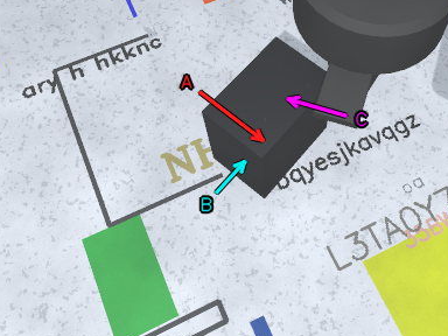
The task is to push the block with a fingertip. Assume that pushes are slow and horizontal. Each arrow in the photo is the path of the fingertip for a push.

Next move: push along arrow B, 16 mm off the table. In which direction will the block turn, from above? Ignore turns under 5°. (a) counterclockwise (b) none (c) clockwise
b
